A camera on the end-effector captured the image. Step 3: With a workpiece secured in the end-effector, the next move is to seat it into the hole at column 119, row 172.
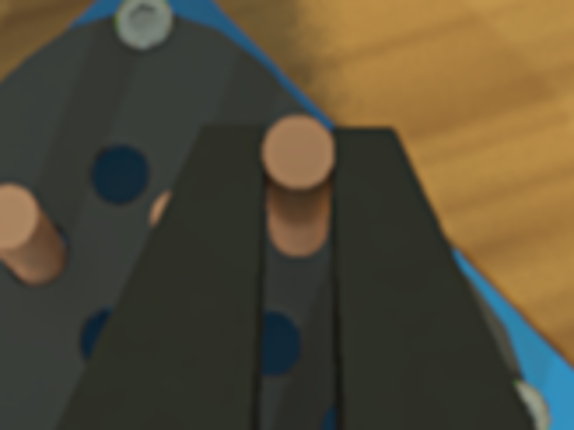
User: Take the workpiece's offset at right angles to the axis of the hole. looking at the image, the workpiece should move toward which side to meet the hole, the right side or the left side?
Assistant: the left side
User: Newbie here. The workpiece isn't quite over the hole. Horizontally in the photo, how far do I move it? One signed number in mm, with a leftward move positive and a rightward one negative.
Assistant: +16.2 mm
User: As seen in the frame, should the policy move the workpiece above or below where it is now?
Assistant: Above
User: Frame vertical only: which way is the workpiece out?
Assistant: Toward the bottom
